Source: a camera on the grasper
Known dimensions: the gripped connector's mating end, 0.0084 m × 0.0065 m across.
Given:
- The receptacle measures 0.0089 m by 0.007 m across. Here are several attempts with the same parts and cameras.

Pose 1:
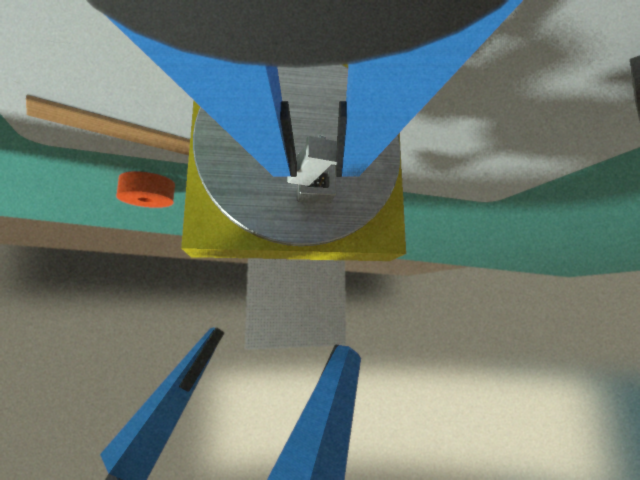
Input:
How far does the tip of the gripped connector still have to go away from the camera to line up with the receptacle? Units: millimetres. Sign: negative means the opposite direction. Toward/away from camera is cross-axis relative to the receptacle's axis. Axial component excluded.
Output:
4
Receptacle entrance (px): (317, 178)
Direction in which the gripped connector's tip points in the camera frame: [-0.39, 0.21, 0.90]

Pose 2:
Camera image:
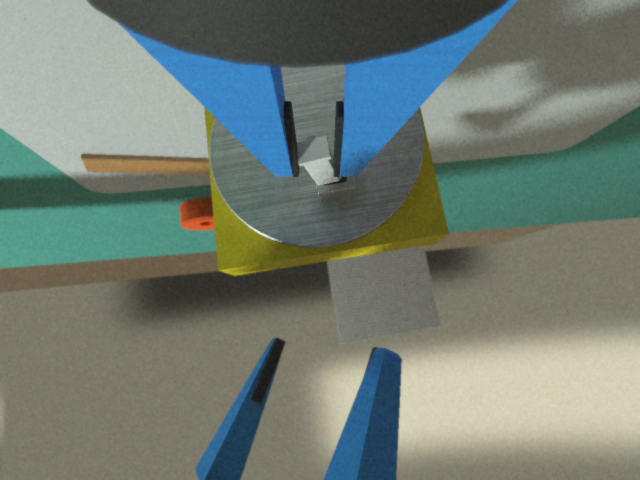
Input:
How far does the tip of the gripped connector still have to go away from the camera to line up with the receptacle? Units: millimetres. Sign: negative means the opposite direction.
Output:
0
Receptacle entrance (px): (333, 174)
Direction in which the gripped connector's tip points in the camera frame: [0.20, 0.17, 0.96]

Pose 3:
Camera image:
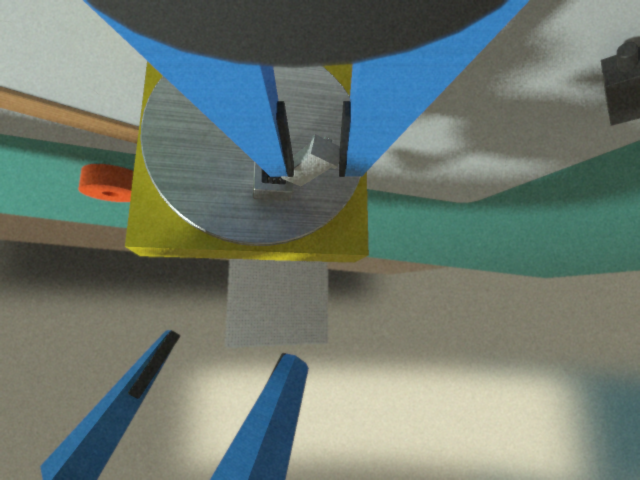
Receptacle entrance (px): (274, 174)
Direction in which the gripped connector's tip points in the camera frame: [-0.51, 0.18, 0.84]

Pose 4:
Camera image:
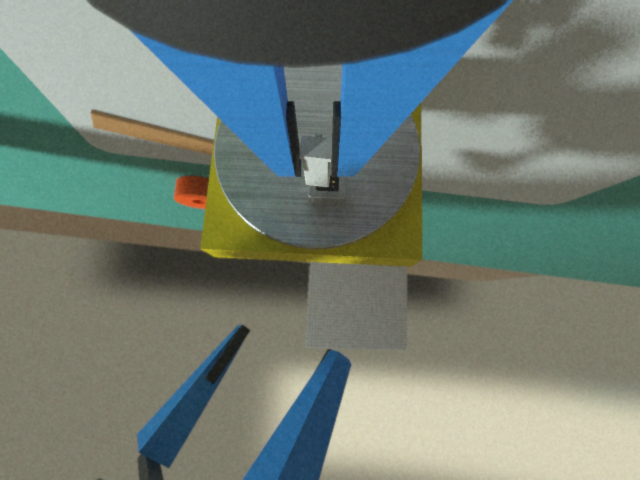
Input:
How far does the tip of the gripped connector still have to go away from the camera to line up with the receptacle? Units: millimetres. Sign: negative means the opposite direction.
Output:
1
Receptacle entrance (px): (327, 182)
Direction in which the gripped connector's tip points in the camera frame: [0.01, 0.25, 0.97]

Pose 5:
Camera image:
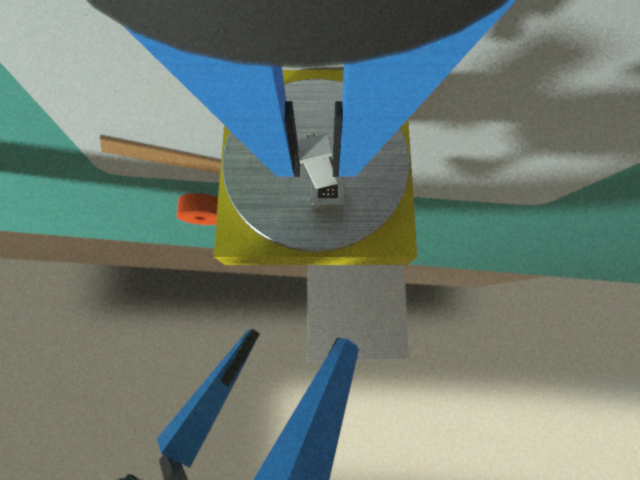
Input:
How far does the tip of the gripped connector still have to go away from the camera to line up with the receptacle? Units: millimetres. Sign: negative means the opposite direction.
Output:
5
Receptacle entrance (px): (327, 190)
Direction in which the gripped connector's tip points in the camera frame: [0.16, 0.27, 0.95]

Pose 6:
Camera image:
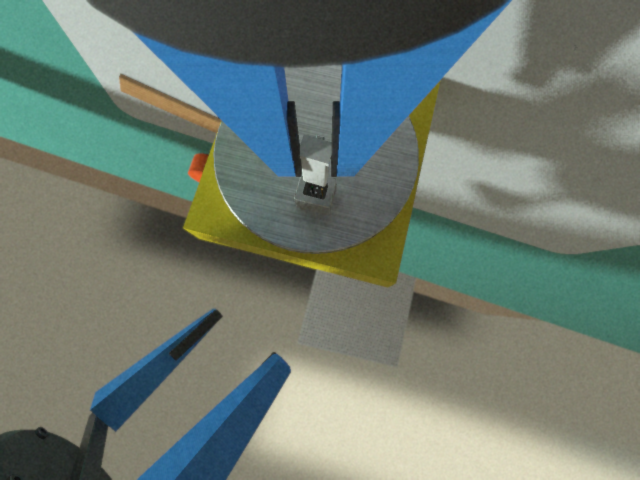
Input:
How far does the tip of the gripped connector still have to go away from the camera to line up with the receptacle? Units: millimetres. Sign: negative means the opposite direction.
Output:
-2
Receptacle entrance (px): (315, 188)
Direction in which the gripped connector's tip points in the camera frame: [-0.02, 0.19, 0.98]

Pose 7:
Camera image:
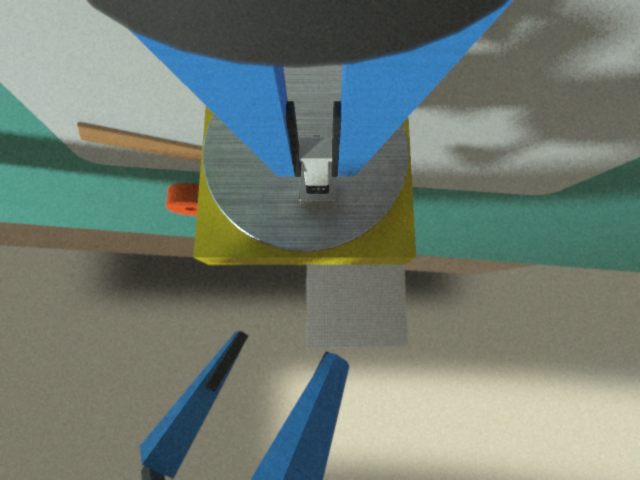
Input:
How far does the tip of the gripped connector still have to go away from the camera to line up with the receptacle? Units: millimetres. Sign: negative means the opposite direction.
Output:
0
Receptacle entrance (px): (317, 185)
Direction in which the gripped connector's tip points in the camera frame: [0.00, 0.22, 0.97]

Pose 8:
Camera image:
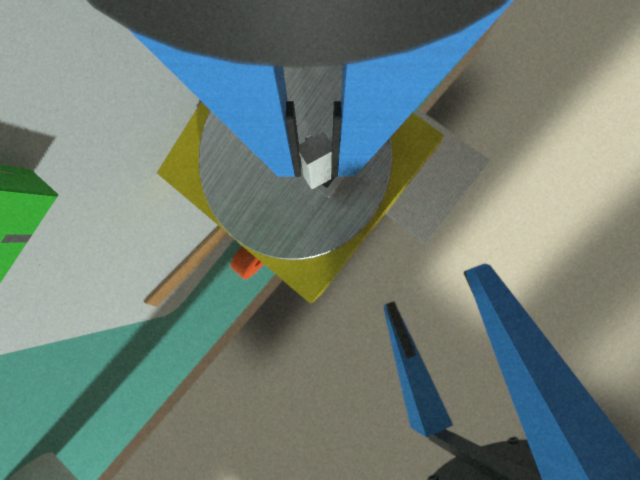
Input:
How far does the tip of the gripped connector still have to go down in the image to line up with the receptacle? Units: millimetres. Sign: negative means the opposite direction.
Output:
-2
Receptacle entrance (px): (327, 174)
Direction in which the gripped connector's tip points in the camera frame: [0.00, 0.22, 0.97]
